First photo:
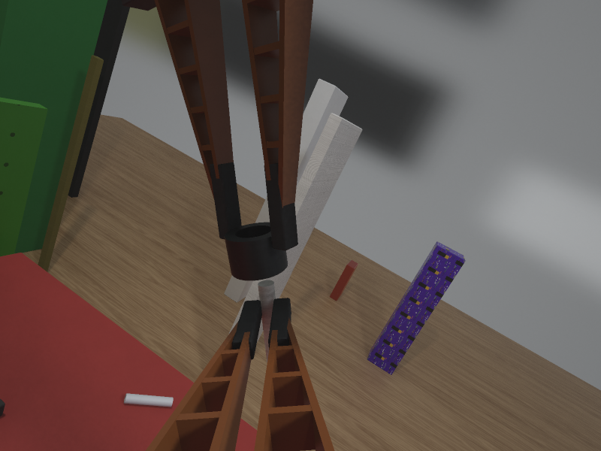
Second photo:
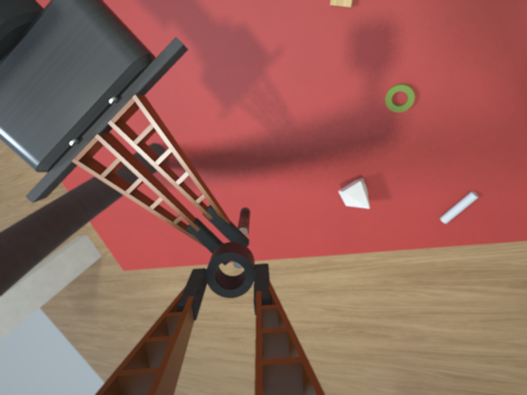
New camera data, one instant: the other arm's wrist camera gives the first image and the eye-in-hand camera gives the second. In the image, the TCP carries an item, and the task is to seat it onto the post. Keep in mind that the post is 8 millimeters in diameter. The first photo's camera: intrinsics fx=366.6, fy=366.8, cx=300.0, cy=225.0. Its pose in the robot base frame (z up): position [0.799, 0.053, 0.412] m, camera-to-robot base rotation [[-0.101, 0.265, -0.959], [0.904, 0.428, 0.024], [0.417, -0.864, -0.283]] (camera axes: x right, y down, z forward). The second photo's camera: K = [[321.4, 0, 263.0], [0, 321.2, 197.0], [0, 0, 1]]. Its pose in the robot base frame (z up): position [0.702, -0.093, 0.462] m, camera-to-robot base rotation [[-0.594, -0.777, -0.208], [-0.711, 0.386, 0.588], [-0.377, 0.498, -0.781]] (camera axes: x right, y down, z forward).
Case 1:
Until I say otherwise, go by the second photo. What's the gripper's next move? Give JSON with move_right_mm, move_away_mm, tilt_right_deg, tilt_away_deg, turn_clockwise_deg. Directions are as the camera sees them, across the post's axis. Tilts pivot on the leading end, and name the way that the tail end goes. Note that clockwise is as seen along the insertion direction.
{"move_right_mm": 3.9, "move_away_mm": 4.7, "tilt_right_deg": 0, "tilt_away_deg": 3, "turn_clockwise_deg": 0}
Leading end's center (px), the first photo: [259, 268]
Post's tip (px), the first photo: [265, 283]
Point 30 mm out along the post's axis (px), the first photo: [259, 224]
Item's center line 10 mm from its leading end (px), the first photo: [256, 248]
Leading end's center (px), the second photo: [232, 262]
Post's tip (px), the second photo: [238, 263]
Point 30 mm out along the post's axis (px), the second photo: [235, 287]
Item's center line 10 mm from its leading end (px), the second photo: [231, 269]
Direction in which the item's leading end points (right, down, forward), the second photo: [-0.02, -0.19, 0.98]
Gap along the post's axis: 10.4 mm
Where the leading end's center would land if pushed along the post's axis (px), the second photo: [233, 255]
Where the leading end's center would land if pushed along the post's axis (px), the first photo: [262, 288]
